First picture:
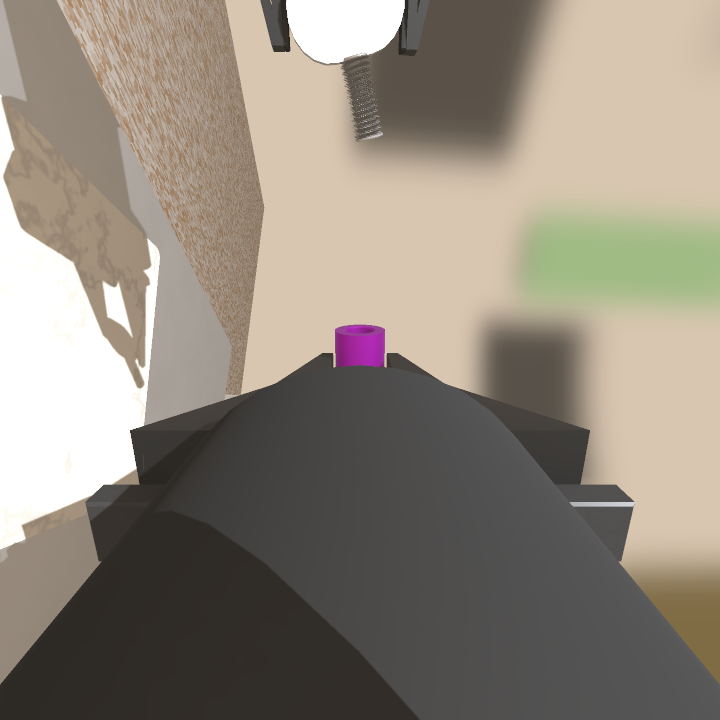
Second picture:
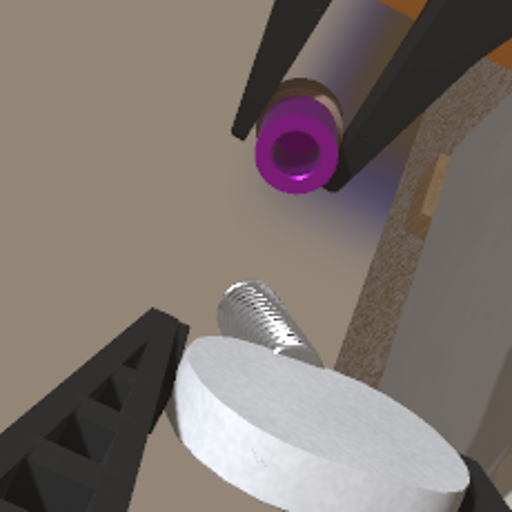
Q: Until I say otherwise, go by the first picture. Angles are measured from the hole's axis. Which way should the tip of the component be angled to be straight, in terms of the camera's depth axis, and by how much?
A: Toward the camera, 16°
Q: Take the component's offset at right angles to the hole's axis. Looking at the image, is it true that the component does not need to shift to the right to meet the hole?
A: Yes
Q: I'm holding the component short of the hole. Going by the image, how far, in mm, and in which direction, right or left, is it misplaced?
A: 3.1 mm, right
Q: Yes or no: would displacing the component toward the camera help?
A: Yes
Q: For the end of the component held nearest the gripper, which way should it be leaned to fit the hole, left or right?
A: right
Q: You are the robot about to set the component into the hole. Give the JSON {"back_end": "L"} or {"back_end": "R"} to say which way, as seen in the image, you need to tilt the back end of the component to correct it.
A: {"back_end": "R"}
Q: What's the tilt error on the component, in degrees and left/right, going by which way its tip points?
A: 13° right
